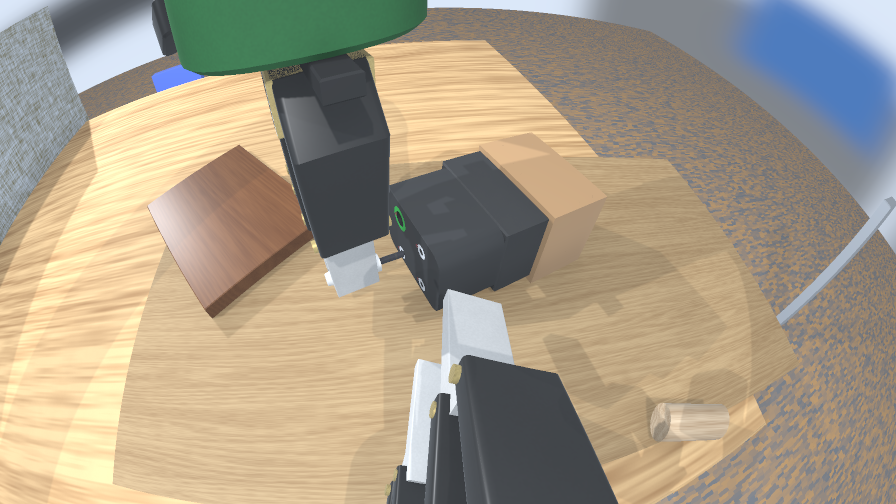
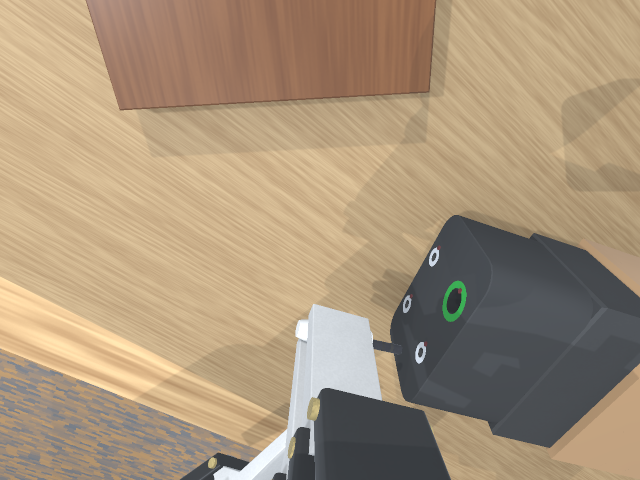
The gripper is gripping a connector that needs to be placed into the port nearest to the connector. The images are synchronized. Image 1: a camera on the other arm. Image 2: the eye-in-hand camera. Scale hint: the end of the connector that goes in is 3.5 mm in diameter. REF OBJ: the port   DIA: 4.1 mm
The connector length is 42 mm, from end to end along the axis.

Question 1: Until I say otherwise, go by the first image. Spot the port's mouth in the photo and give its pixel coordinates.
[421, 252]
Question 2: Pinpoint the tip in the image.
[403, 253]
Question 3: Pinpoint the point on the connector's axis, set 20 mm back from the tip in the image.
[367, 265]
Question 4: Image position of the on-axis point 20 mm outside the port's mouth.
[386, 265]
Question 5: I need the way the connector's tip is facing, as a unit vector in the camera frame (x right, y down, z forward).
[0.86, -0.31, 0.40]
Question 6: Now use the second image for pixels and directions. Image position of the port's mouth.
[420, 352]
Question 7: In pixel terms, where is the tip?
[401, 350]
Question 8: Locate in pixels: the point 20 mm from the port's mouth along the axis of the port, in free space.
[374, 340]
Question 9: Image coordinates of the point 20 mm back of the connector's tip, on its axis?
[353, 339]
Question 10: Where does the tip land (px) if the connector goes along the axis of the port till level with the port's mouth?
[423, 356]
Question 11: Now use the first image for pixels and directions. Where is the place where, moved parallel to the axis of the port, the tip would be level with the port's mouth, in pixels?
[420, 247]
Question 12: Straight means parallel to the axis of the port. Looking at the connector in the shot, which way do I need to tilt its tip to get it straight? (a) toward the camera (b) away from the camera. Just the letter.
a
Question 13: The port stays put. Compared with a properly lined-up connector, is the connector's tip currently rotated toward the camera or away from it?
The tip is rotated 3° away from the camera.
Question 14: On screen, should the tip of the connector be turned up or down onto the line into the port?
up
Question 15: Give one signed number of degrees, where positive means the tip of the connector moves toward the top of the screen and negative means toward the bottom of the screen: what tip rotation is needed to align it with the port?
2
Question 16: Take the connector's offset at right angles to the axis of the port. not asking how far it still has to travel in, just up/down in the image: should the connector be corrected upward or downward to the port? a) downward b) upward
a
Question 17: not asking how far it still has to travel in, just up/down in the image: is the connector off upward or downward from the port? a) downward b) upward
b
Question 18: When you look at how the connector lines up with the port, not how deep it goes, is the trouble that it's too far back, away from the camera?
No
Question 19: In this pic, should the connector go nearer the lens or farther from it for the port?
Farther
